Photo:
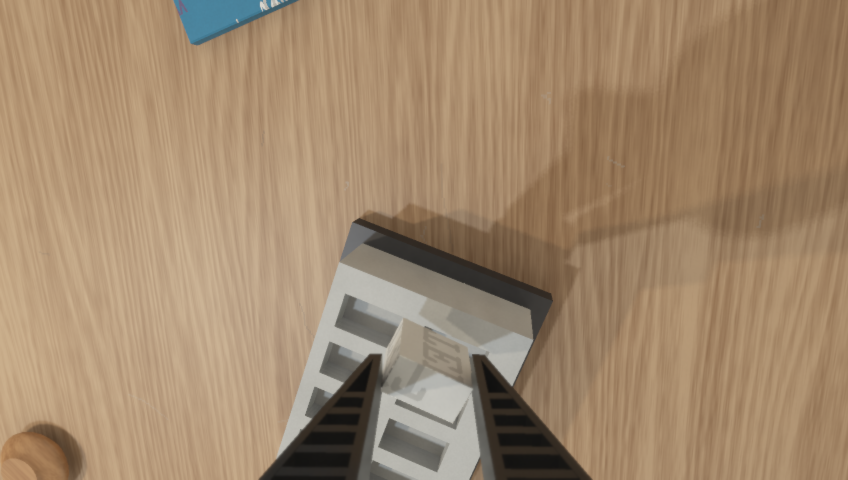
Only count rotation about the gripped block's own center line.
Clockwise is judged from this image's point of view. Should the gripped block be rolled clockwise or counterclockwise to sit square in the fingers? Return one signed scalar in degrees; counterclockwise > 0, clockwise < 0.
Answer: 26
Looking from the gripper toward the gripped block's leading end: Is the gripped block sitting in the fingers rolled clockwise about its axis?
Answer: Yes
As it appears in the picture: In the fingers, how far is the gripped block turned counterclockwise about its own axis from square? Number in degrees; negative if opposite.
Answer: -26
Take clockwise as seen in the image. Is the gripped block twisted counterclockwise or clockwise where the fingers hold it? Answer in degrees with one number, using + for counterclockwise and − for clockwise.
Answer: -26
